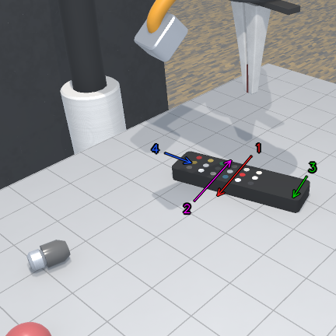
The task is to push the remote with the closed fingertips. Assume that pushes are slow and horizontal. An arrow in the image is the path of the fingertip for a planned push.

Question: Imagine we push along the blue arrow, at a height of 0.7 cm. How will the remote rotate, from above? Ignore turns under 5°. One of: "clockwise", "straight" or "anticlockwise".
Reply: straight
